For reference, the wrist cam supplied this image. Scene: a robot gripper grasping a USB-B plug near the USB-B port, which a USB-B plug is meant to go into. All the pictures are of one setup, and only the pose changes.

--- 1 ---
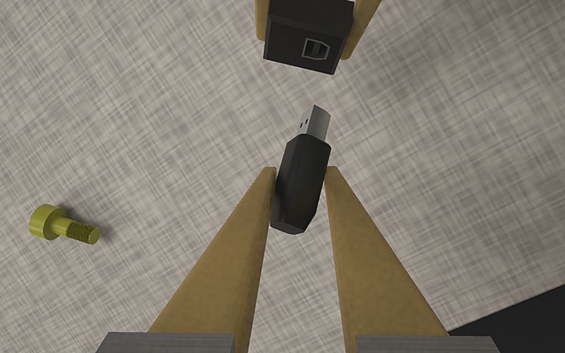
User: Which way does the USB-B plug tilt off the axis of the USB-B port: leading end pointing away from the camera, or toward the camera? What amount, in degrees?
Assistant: toward, 2 degrees
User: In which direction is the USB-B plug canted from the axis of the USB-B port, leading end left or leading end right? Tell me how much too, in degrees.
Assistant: right, 4 degrees
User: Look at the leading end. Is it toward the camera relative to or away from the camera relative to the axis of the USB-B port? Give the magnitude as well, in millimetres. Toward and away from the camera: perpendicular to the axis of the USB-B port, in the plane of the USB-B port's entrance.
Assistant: away, 0.4 mm
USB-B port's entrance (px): (316,50)
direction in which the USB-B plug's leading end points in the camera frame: [0.25, -0.89, 0.37]
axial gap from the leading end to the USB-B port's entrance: 25.6 mm

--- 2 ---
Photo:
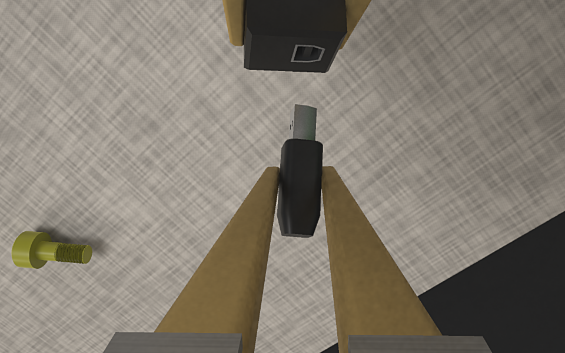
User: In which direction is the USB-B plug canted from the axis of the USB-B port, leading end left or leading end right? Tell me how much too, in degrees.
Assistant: right, 5 degrees
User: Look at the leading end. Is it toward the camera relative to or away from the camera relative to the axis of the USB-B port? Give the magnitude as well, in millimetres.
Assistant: away, 13.0 mm
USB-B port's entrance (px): (307,54)
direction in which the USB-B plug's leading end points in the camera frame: [0.06, -0.97, 0.23]
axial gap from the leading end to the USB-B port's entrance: 12.2 mm

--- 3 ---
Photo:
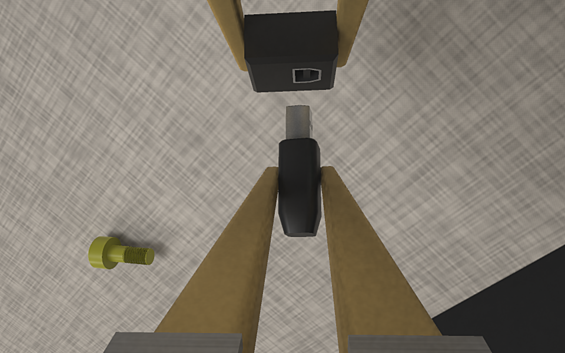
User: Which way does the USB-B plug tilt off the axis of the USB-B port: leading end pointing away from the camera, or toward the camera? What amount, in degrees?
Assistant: away, 2 degrees
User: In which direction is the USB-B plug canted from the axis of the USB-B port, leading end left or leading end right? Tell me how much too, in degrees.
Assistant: right, 1 degree
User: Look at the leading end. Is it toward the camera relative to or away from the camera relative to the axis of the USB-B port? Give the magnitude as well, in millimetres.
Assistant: away, 4.6 mm
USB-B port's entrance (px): (306,75)
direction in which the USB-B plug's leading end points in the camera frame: [0.01, -0.96, 0.27]
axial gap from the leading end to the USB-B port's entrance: 9.7 mm

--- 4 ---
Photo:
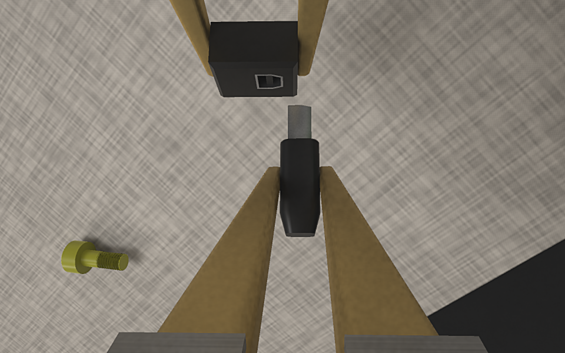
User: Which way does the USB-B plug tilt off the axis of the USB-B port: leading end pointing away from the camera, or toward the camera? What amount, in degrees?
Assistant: 0 degrees
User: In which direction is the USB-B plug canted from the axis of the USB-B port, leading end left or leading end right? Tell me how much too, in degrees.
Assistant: 0 degrees
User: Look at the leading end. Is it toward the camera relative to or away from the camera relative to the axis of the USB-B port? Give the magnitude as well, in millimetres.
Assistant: toward, 0.7 mm
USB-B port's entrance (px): (269,81)
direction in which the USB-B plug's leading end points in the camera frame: [0.01, -0.96, 0.27]
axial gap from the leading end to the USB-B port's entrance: 10.5 mm

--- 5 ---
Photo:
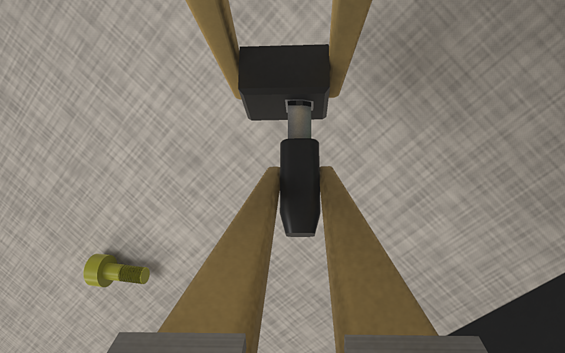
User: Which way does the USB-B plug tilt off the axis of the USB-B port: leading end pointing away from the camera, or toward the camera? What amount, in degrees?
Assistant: 0 degrees
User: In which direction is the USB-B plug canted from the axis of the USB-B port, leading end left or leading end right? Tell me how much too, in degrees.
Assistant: 0 degrees
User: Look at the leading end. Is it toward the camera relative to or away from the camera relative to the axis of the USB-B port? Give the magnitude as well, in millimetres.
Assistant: 0.0 mm
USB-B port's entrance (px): (299,106)
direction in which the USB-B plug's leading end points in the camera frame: [0.01, -0.96, 0.27]
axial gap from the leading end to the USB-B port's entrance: 1.4 mm

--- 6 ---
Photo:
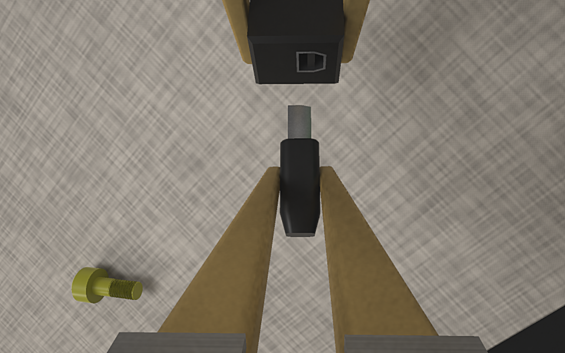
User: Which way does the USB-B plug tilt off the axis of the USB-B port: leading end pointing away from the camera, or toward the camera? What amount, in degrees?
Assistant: toward, 8 degrees
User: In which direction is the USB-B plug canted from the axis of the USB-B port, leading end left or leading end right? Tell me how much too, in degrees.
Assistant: left, 1 degree
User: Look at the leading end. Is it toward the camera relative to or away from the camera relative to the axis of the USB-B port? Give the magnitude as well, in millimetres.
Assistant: away, 11.6 mm
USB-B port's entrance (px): (311,62)
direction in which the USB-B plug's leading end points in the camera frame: [0.01, -0.96, 0.27]
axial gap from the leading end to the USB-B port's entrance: 9.8 mm

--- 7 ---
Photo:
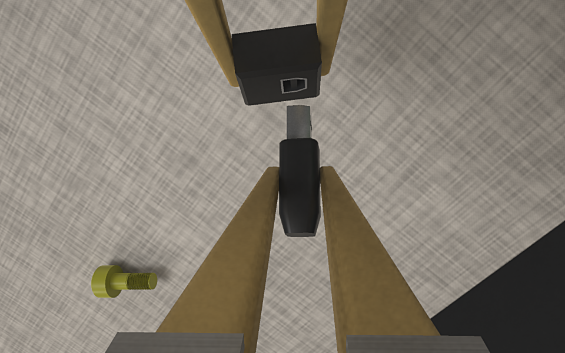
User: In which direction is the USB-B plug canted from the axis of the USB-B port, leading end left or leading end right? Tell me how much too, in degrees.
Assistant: right, 7 degrees
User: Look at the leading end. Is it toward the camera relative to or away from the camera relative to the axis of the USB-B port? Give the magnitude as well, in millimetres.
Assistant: toward, 4.0 mm
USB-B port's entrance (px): (294,85)
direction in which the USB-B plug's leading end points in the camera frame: [0.01, -0.96, 0.27]
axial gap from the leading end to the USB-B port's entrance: 11.2 mm

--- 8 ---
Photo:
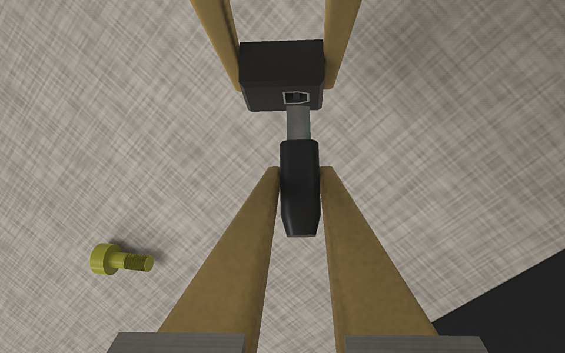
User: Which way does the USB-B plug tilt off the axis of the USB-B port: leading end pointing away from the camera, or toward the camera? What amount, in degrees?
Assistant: toward, 1 degree
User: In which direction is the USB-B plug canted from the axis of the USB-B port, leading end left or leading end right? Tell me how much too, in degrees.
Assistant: left, 1 degree
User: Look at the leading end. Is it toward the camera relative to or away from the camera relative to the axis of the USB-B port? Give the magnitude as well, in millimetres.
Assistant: toward, 8.3 mm
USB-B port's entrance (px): (296,97)
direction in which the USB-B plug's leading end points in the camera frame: [-0.01, -0.97, 0.23]
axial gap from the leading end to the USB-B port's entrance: 8.1 mm
